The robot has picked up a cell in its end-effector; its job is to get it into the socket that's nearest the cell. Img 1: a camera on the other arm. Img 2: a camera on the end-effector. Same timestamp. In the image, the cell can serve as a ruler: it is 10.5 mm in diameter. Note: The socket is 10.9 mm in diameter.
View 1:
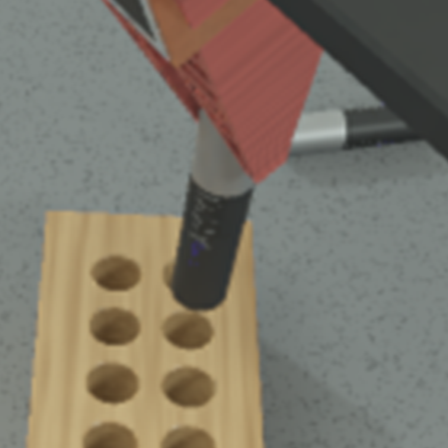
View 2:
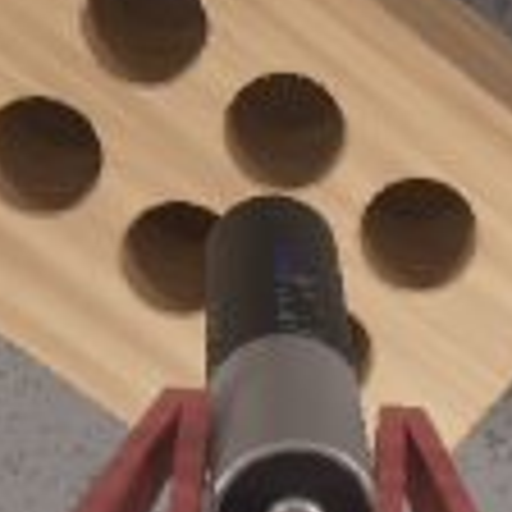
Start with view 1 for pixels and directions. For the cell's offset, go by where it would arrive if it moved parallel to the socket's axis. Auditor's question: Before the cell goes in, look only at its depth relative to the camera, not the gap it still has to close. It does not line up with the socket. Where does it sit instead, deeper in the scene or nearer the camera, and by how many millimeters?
Nearer the camera, 1.4 mm

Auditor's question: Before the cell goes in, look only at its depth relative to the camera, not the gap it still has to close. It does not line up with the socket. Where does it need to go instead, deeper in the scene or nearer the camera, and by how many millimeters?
Deeper in the scene, 1.4 mm

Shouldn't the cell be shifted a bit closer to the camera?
No

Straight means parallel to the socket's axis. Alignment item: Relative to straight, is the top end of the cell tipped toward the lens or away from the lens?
The top end is tipped 4.6° toward the lens.

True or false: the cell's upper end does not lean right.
false

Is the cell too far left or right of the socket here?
left

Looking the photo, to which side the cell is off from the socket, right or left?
Left

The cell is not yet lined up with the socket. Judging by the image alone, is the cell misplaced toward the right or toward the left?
Toward the left
